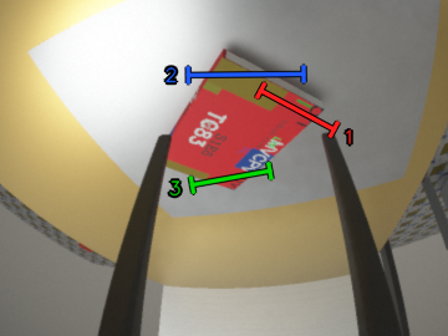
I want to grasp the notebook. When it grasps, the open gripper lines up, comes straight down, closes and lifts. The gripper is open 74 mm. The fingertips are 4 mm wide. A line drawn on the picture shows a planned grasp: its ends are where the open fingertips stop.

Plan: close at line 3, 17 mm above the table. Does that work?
No
